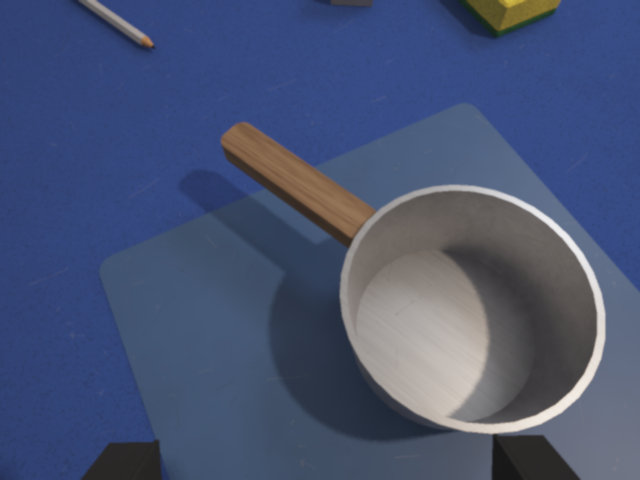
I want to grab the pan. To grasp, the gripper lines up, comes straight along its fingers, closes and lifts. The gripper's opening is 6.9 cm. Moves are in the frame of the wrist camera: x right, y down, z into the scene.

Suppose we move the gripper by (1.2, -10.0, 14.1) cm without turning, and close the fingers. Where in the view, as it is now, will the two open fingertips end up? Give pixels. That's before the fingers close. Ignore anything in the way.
(278, 135) and (416, 132)

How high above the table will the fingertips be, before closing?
9.5 cm

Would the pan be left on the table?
Yes.

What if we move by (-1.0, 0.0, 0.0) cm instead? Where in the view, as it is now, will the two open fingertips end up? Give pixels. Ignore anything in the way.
(116, 469) and (445, 464)

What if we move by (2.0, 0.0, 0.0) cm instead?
(256, 469) and (586, 464)
